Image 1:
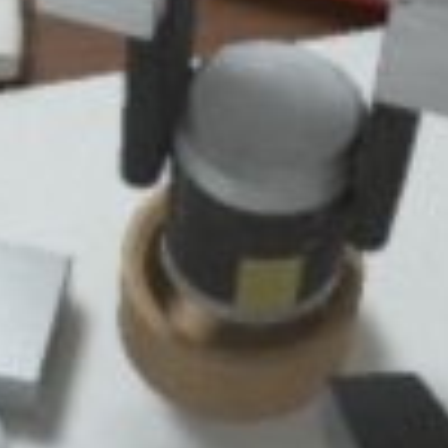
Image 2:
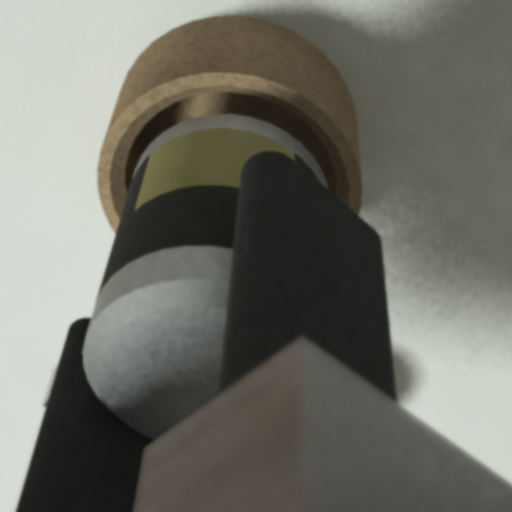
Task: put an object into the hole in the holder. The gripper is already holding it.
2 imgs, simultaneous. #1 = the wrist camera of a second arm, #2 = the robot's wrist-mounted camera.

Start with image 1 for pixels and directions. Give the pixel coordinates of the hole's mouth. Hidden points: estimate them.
(242, 261)
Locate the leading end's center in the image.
(250, 256)
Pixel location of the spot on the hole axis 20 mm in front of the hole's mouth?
(252, 188)
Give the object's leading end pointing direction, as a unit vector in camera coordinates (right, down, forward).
[-0.02, 0.68, 0.74]
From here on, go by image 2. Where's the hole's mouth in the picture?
(230, 198)
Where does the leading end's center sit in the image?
(232, 197)
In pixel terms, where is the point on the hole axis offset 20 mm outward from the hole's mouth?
(219, 284)
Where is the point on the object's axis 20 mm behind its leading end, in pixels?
(220, 283)
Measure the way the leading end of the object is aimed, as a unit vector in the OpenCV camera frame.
[0.03, -0.73, 0.68]
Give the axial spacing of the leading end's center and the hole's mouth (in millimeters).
1.3
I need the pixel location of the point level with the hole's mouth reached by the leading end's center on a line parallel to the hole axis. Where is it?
(232, 192)
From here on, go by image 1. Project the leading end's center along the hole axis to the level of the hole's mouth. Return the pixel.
(249, 261)
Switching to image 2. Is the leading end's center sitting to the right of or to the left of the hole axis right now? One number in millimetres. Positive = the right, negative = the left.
0.3
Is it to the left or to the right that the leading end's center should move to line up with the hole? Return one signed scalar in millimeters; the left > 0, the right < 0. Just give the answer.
0.3
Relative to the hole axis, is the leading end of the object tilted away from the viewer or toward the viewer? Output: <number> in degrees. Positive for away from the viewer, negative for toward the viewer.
0.7
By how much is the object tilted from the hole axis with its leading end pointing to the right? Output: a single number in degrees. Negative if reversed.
0.8
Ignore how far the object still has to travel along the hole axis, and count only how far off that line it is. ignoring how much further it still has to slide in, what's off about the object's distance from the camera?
it's too close
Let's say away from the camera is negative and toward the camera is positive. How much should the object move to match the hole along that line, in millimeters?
-1.2 mm
